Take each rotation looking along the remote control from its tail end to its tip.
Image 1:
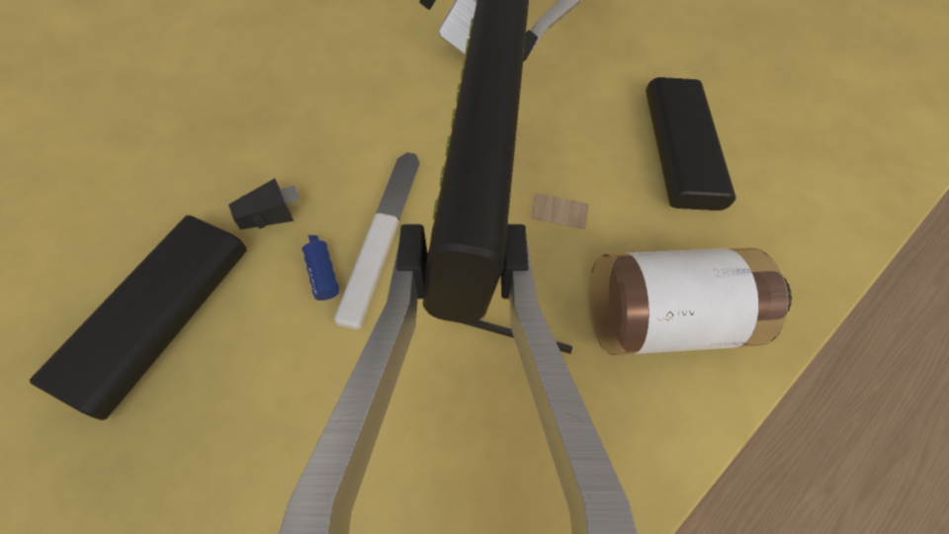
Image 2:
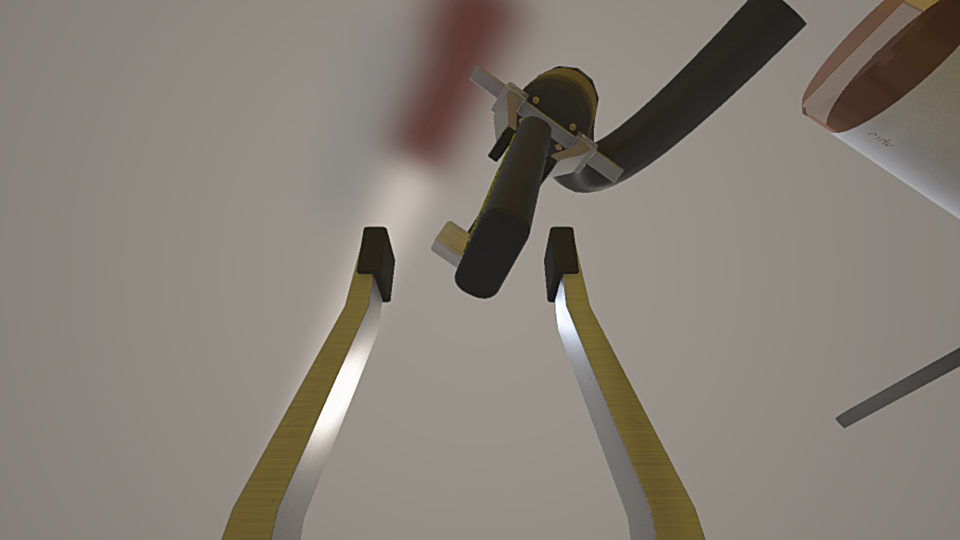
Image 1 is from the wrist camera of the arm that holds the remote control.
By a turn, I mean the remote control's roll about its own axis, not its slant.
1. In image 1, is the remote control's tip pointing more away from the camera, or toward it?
Away

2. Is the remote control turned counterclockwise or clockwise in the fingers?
Clockwise
